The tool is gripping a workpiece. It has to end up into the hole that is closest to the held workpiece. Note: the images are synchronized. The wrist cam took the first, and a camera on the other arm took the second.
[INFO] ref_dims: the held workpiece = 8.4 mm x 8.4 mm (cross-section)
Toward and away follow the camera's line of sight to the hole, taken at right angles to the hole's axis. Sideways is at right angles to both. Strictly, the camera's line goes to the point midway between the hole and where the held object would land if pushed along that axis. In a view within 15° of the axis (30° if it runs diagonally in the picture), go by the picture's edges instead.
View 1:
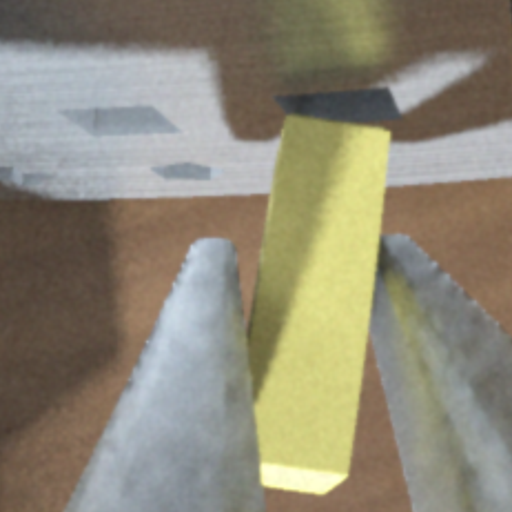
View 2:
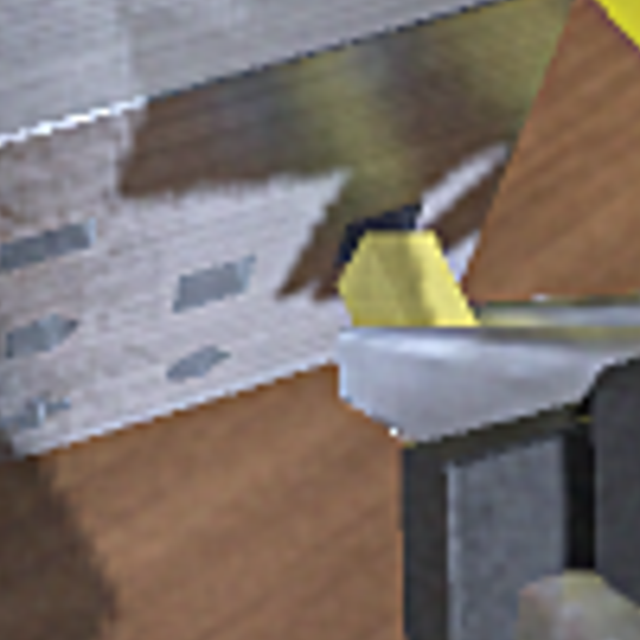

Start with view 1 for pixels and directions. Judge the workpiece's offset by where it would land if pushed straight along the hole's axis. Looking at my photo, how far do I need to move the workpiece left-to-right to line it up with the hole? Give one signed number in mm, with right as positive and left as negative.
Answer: +1 mm

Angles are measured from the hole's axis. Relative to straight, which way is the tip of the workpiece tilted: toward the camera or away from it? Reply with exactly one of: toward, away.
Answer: away

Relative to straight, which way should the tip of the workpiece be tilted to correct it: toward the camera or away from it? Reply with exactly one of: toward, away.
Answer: toward

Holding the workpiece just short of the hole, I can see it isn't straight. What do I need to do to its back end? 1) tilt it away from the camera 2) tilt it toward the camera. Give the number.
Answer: 1

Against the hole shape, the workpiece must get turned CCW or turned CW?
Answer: CCW

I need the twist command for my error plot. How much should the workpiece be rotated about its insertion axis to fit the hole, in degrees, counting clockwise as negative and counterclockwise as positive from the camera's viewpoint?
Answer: 18.3°

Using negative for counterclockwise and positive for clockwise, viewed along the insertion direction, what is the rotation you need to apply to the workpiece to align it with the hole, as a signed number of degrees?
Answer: -18.3°

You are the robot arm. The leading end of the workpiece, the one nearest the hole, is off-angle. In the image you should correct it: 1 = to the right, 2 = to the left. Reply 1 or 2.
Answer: 2

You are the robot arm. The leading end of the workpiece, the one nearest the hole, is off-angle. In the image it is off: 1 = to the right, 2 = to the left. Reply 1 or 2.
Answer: 1

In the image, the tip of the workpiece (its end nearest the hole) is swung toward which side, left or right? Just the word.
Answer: right
